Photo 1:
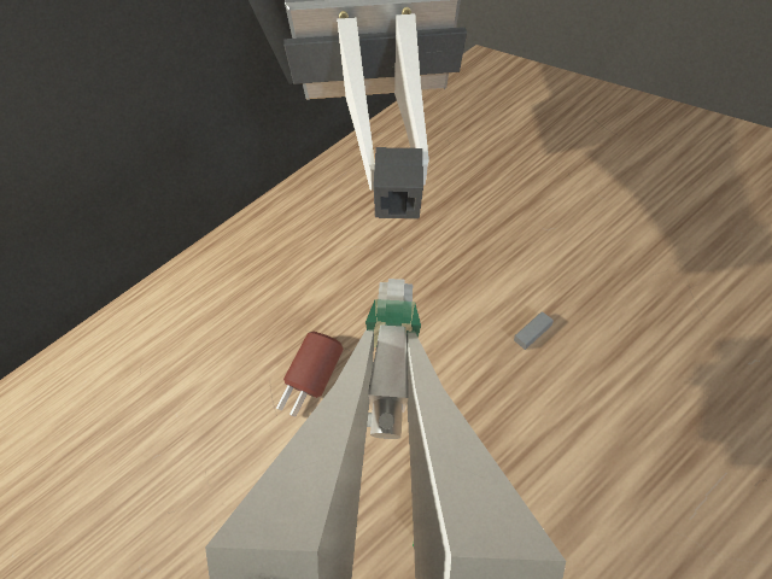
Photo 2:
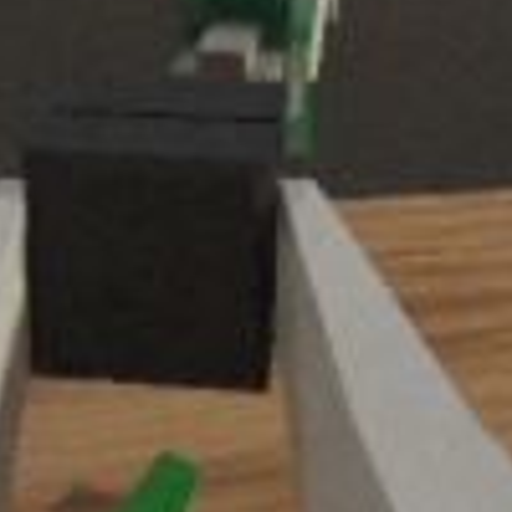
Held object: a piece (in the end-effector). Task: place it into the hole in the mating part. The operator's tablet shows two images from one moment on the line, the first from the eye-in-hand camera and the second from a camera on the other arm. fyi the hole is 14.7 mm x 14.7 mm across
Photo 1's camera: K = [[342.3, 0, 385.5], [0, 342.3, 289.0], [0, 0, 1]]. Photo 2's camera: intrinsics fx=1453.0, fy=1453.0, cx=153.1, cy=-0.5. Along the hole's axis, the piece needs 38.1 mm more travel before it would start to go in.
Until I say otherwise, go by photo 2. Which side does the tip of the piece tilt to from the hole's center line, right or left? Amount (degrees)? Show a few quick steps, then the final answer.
Tip at (220, 99)
50 mm back along its center line: (267, 4)
If it were straight, that would be at (253, 3)
The difference has a component of 13.2 px right
At about 6.42 px/mm, that's 13.2 / 6.42 = 2.1 mm
Its rear end leans asin(2.1 / 50) = 2° that way, so its tip points left
Answer: 2° left
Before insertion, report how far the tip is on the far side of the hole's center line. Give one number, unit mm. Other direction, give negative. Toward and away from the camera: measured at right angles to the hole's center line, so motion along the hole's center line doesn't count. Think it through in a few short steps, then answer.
Photo 2: tip at (220, 99), hole at (181, 175)
Photo 1: tip at (396, 286), hole at (397, 203)
Let g be the gap along the axis, d the offset away from photo 2's camera, and s the offset to the right in photo 2
s ≈ 1.2 mm
In photo 2 it looks 10.4 mm out along the axis: 0.37 g - 0.93 d + 0.01 s = 10.4
In photo 1 it looks 31.6 mm out along the axis: 0.75 g + 0.63 d + 0.19 s = 31.6
Solving: g = 38.4 mm, d = 4.1 mm
Answer: 4.1
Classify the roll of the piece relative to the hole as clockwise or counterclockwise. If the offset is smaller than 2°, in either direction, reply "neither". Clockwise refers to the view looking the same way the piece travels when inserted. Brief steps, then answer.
Across its tip, its midline runs from (171, 96) to (270, 102)
Matched to the hole, that would run from (171, 96) to (270, 102)
So it's rolled about 0°
Answer: neither
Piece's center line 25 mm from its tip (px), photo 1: (391, 347)
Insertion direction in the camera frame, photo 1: [0.03, -0.89, 0.45]
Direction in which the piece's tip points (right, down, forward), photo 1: [0.07, -0.89, 0.45]
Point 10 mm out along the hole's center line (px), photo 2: (194, 141)
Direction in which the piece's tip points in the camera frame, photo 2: [-0.19, 0.23, -0.95]
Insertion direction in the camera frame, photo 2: [-0.15, 0.23, -0.96]
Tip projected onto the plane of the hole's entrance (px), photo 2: (180, 216)
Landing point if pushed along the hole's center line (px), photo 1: (397, 210)
